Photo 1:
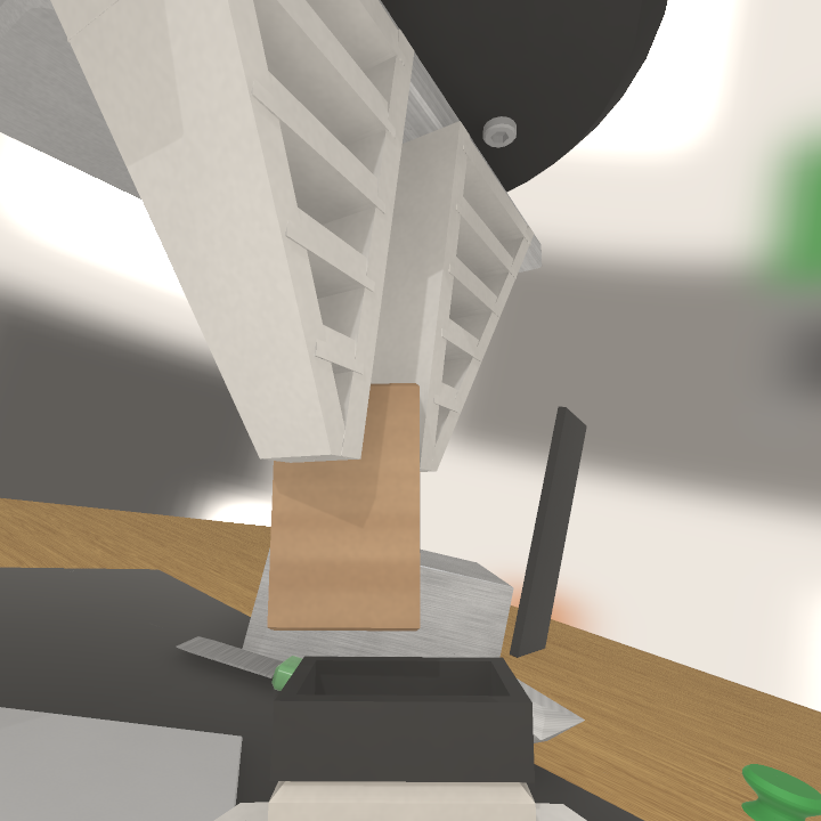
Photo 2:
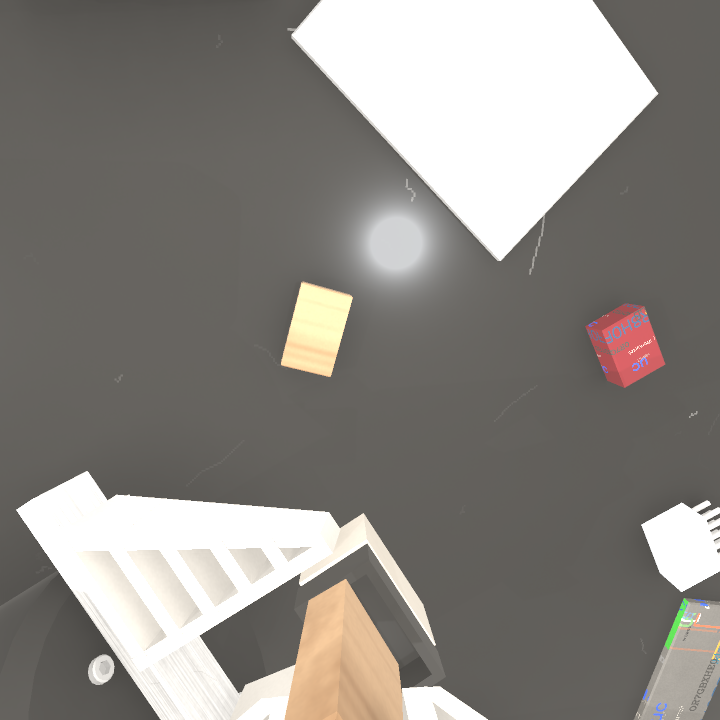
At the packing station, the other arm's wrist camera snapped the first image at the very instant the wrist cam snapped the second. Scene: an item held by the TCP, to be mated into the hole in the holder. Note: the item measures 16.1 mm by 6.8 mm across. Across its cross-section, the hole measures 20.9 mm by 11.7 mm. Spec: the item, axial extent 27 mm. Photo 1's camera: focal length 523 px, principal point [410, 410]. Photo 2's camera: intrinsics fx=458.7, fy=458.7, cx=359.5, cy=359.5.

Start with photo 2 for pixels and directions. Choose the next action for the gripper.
Swing the item's tail end 2° right, pivoting on its tip. Move the item 3 mm right and 6 mm to the far side. Then push it straight in.
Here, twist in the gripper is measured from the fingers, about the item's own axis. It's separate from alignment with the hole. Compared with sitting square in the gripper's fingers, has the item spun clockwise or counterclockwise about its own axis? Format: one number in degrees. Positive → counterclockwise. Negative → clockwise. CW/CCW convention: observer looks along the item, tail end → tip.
29
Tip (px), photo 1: [347, 623]
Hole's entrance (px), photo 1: [403, 676]
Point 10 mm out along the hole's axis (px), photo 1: [404, 580]
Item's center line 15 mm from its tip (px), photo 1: [350, 486]
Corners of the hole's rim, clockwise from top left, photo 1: [316, 660], [491, 661], [510, 695], [296, 694]
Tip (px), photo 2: [353, 630]
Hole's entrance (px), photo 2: [370, 643]
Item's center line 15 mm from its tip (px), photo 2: [351, 706]
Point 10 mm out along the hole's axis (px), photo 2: [374, 686]
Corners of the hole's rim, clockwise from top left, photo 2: [308, 611], [366, 574], [432, 674], [374, 712]
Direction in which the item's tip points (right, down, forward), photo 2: [0.00, -0.04, 1.00]
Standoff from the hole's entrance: 5 mm
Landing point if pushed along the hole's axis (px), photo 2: [352, 611]
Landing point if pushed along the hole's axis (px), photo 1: [346, 674]
